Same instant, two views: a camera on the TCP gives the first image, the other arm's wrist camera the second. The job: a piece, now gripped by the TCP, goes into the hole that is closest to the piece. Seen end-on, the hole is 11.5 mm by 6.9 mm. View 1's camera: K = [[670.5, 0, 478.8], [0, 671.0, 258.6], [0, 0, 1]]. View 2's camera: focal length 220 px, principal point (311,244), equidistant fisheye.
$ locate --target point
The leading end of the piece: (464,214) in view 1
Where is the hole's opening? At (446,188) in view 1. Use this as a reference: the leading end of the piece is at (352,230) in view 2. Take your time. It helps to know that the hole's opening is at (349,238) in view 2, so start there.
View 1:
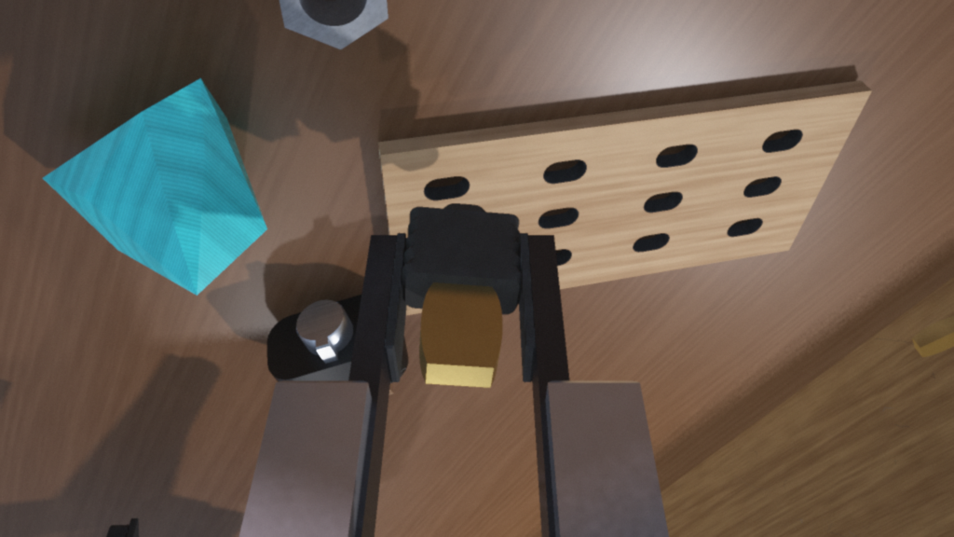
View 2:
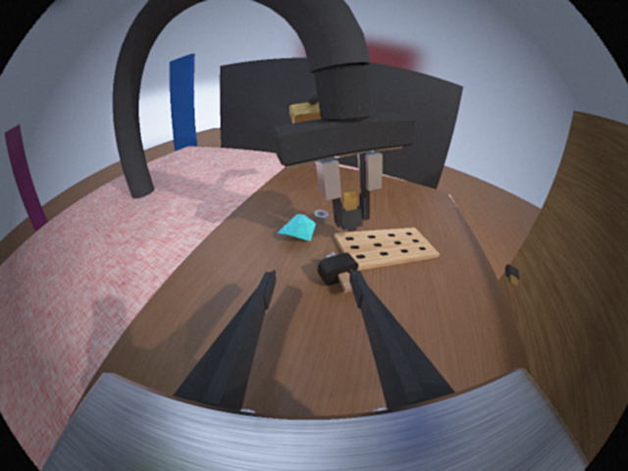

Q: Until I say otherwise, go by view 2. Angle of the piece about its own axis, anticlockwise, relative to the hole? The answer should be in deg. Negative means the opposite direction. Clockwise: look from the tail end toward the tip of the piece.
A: -6
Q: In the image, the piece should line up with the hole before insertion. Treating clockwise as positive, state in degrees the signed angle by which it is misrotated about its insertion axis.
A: +6°
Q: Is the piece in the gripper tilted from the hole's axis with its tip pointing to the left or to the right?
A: right
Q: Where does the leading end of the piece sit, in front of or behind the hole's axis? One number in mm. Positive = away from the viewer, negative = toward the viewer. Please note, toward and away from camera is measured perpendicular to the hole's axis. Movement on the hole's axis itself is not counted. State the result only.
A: 2.2
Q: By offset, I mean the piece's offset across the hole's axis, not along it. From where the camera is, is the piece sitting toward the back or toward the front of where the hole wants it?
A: back
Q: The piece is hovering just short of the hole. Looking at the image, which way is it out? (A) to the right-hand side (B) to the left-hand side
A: A
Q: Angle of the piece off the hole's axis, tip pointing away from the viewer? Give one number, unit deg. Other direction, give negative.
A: -1
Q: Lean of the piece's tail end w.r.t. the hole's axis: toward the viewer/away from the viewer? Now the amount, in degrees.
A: 1 deg away
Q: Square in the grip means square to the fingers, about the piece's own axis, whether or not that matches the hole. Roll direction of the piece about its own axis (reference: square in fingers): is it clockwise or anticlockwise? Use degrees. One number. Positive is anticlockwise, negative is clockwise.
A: -6
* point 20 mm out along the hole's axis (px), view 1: (463,245)
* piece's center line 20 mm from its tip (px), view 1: (462,268)
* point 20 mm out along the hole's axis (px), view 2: (352,225)
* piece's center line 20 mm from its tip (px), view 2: (351,215)
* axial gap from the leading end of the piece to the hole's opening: 11.4 mm
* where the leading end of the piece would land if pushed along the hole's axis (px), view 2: (350,237)
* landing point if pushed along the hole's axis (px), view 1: (454,183)
